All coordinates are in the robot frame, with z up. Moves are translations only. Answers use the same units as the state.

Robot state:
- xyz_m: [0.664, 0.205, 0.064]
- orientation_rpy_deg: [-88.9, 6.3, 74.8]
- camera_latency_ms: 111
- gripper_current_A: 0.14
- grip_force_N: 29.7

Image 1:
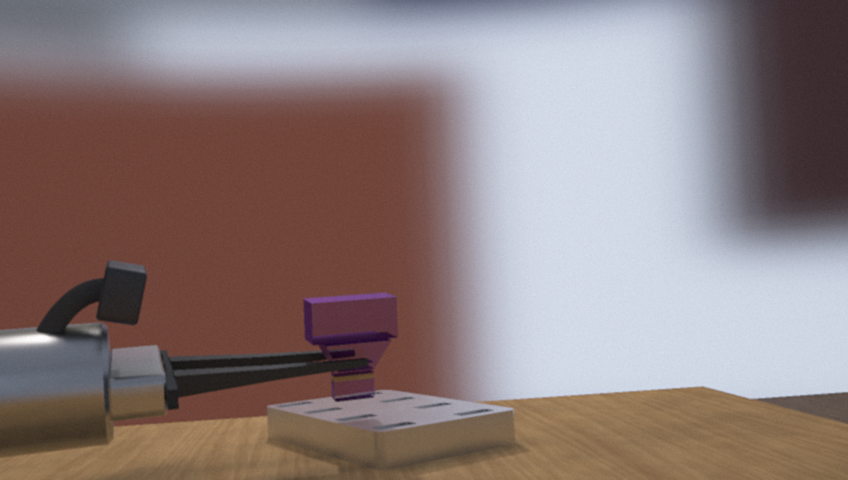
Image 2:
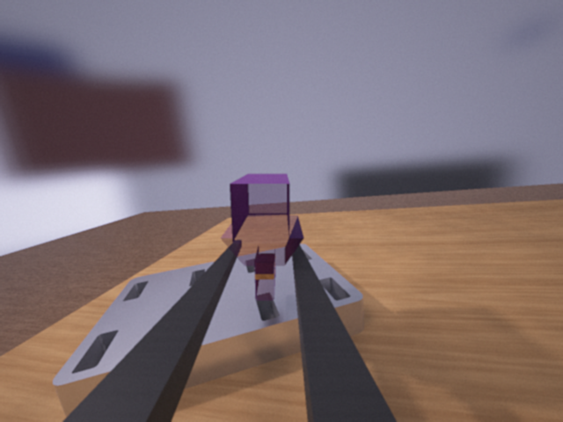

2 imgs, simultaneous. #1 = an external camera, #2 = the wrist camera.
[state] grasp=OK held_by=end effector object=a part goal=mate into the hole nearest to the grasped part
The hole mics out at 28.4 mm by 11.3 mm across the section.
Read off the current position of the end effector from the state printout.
[0.664, 0.205, 0.064]
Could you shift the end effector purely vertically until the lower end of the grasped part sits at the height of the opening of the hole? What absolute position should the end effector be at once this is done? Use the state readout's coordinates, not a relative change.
[0.664, 0.205, 0.051]
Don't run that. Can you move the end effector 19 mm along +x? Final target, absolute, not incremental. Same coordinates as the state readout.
[0.683, 0.205, 0.064]
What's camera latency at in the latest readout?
111 ms
